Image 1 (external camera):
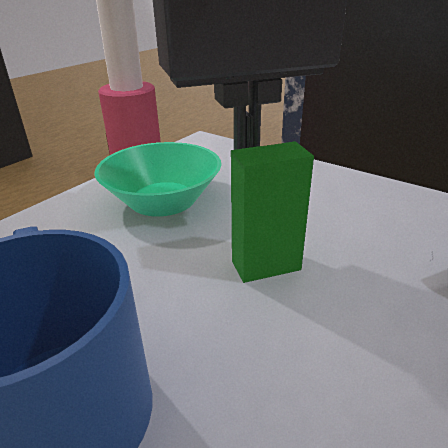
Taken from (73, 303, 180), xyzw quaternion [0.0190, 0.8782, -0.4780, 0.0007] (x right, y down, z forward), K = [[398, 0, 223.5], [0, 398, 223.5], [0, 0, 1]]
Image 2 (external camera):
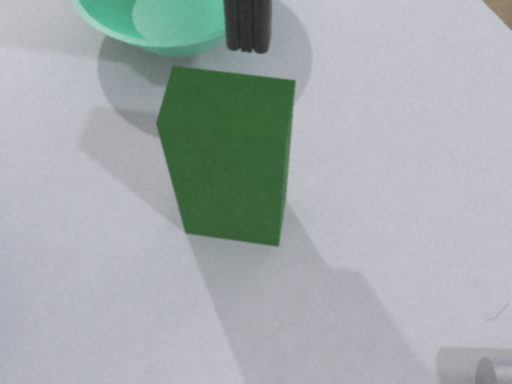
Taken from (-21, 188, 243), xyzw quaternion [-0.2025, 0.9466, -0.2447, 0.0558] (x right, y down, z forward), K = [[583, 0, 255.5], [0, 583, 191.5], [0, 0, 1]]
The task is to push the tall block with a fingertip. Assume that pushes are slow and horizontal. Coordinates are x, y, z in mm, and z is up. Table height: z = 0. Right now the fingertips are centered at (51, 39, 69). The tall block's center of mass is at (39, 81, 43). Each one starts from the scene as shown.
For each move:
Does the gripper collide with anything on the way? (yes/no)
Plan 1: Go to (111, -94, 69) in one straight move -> no
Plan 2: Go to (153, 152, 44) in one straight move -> yes
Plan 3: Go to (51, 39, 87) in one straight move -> no
